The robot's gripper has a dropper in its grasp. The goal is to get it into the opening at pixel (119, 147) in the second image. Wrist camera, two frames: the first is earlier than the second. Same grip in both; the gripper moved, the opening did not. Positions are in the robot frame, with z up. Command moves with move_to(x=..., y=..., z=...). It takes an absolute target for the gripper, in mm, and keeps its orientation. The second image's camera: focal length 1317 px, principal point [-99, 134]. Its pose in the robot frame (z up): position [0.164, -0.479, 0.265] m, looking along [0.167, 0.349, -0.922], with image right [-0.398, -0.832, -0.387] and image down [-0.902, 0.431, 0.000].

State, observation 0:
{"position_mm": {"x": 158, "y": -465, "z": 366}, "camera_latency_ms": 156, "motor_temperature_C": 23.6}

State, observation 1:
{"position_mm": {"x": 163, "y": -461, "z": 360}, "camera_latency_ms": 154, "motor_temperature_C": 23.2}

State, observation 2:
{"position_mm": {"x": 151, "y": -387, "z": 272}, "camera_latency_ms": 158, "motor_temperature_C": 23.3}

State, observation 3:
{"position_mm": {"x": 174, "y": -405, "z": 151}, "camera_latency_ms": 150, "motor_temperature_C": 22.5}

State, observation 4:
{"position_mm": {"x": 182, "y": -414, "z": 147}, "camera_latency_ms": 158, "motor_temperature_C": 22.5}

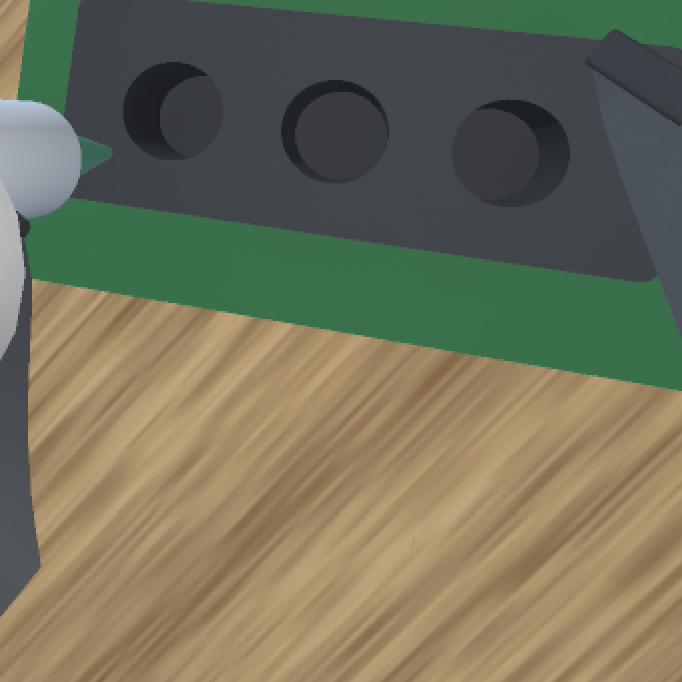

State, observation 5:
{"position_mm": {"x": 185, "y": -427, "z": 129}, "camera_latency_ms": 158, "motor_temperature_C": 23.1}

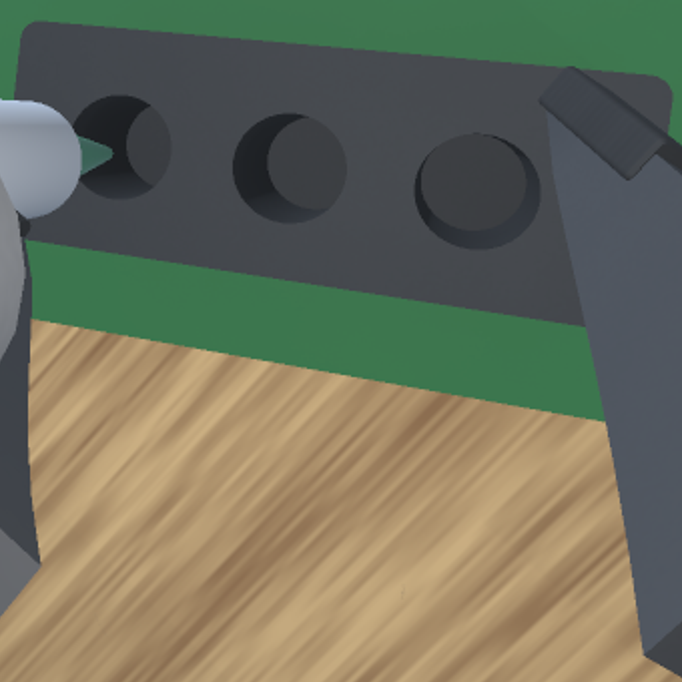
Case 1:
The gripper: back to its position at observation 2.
move_to(x=151, y=-387, z=272)

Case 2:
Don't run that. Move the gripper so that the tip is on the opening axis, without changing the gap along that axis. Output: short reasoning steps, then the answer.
Now at {"x": 185, "y": -427, "z": 129}
Move by {"x": 0, "y": -2, "z": 0}
x: 185 + 0 = 185
y: -427 - 2 = -429
z: 129 + 0 = 129
=> move_to(x=185, y=-429, z=129)

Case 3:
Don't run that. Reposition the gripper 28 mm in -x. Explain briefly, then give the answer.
Now at {"x": 185, "y": -427, "z": 129}
Move by {"x": -28, "y": 0, "z": 0}
x: 185 - 28 = 157
y: -427 + 0 = -427
z: 129 + 0 = 129
=> move_to(x=157, y=-427, z=129)

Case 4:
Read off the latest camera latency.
158 ms
